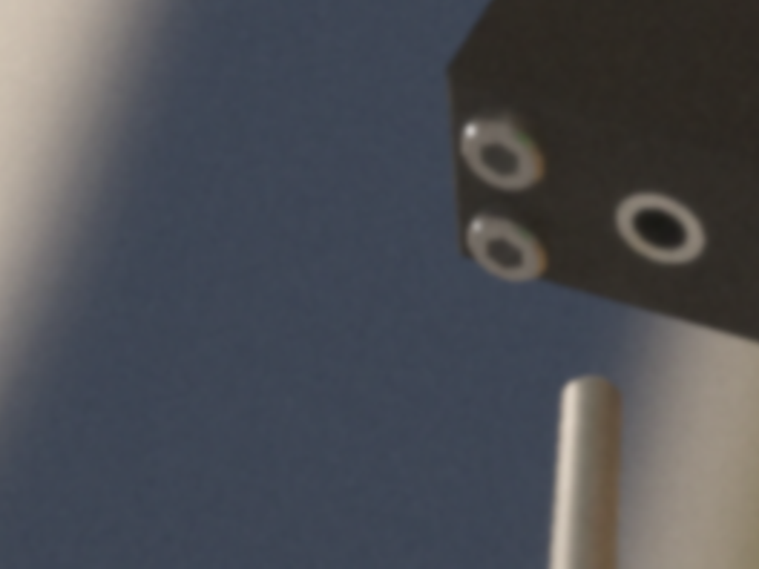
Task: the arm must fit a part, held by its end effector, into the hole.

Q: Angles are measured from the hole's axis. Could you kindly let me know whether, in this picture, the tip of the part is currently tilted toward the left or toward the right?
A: The tip is tilted toward the left.
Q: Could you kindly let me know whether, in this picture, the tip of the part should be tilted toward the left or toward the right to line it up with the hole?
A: The tip should be tilted toward the right.
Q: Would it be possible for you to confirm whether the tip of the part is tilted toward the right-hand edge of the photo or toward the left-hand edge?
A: It is tilted toward the left-hand edge.
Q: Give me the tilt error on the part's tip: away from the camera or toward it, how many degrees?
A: Away from the camera, 5°
